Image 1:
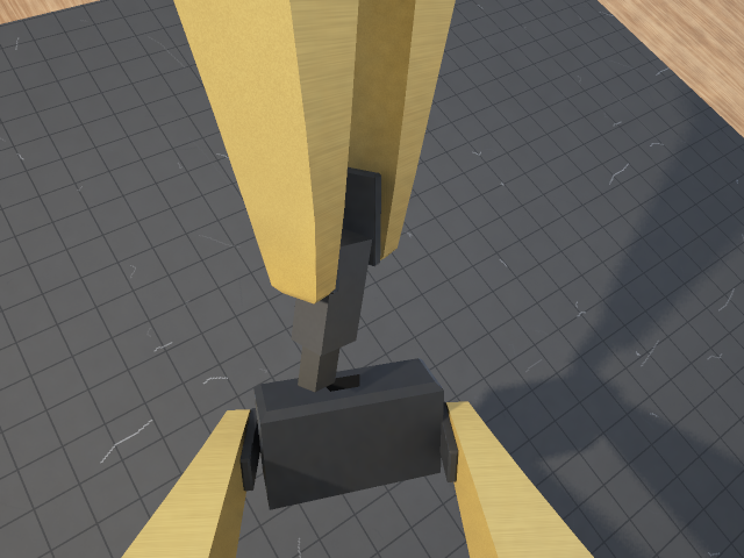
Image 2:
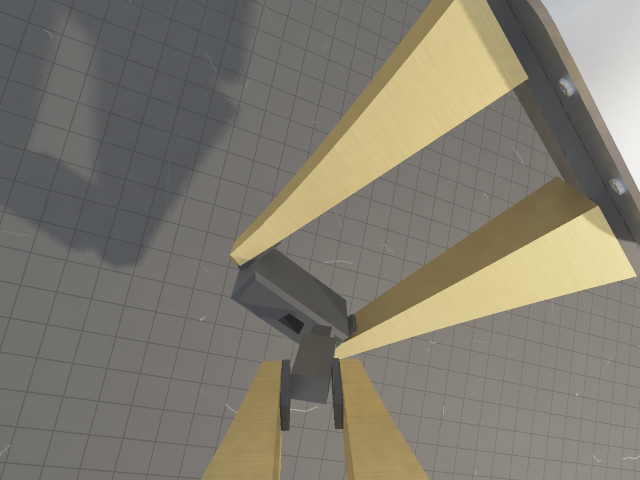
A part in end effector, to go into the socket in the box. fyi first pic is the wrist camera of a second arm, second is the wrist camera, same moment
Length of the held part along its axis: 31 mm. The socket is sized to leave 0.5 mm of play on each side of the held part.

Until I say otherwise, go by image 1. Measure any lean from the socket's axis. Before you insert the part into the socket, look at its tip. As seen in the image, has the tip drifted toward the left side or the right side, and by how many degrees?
The left side, 9 degrees

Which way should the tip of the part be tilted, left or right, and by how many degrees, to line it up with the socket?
Right, 9 degrees

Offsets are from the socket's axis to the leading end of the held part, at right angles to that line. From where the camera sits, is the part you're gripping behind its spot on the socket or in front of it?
In front

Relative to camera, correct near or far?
Far

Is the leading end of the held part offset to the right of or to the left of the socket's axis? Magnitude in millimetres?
left, 5.1 mm

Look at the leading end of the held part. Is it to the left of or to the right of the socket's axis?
left

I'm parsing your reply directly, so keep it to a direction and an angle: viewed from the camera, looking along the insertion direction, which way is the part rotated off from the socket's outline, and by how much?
counterclockwise 35°

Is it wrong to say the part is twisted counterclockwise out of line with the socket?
No
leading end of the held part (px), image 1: [318, 383]
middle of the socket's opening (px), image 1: [342, 383]
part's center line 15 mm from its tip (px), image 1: [327, 317]
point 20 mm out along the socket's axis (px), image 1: [339, 301]
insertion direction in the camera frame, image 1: [0.01, 0.92, 0.40]
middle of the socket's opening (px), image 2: [292, 323]
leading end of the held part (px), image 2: [322, 330]
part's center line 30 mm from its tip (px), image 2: [309, 385]
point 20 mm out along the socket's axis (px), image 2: [288, 362]
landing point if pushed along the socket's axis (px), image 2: [322, 319]
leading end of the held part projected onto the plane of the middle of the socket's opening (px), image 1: [319, 408]
